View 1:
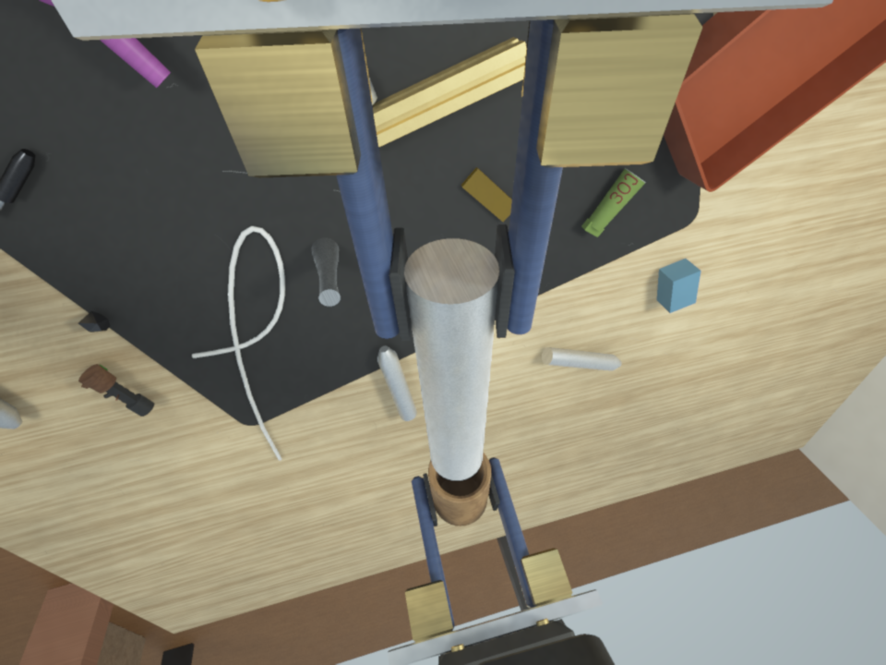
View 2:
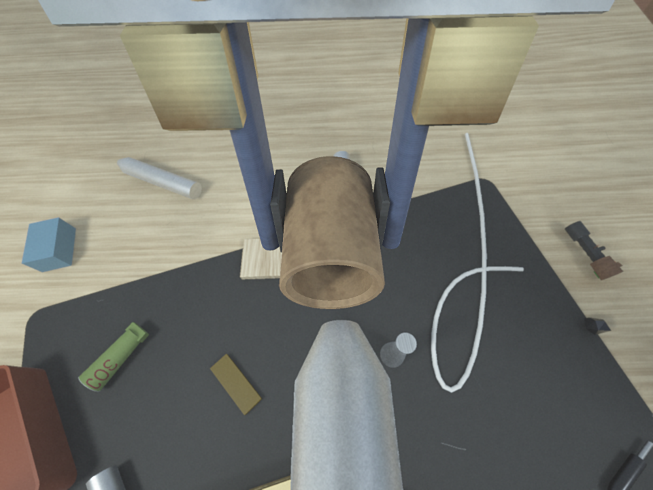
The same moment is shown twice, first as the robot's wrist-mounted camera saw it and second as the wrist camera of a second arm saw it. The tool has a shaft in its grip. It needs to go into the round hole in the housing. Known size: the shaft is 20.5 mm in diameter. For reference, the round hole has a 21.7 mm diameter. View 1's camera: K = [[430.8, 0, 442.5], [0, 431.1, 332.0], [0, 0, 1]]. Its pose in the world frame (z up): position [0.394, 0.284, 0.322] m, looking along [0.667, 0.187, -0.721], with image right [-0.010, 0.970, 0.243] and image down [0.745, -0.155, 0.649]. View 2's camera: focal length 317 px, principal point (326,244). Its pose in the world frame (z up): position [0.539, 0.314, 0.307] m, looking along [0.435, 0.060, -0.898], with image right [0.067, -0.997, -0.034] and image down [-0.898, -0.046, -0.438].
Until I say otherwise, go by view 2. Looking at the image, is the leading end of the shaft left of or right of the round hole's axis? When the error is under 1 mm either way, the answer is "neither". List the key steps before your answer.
Tip at (340,327), round hole at (331,288)
Gap along the axis ≈ 11.5 mm
Pushed straight in, it lands at (338,284)
Its miss has a component of 6.8 px right
Scale that way ≈ 3.81 px/mm
Offset = 6.8 / 3.81 = 1.8 mm
Answer: right
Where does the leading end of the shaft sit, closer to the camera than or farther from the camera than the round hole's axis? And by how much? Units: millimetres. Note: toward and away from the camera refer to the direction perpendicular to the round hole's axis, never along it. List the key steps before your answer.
View 2: tip at (340,327), round hole at (331,288)
View 1: tip at (456,466), round hole at (459,470)
Let g be the gap along the axis, d the offset away from view 2's camera, and s the offset to the right in view 2
s ≈ 1.8 mm
In view 2 it looks 9.2 mm out along the axis: 0.89 g + 0.45 d - 0.01 s = 9.2
In view 1 it looks 1.4 mm out along the axis: 0.36 g + 0.9 d - 0.24 s = 1.4
Solving: g = 11.7 mm, d = -2.6 mm
Answer: closer, 2.6 mm
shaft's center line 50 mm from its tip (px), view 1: (455,407)
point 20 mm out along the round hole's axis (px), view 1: (459,451)
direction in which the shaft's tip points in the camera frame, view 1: [0.04, 0.63, 0.78]
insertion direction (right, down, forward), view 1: [0.04, 0.63, 0.78]
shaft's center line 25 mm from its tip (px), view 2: (344,452)
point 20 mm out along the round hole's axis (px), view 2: (333,367)
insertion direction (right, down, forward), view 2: [-0.01, -0.82, 0.57]
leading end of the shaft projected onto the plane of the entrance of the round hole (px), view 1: (457,476)
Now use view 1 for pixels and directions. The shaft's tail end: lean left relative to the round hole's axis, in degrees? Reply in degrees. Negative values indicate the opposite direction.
0
